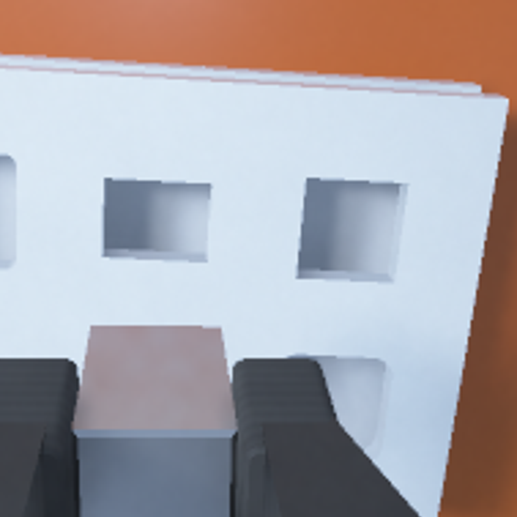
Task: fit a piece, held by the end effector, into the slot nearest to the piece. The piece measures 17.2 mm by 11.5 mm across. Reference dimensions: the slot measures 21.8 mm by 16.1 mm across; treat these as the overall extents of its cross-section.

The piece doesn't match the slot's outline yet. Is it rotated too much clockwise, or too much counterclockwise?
It's rotated too much counterclockwise.
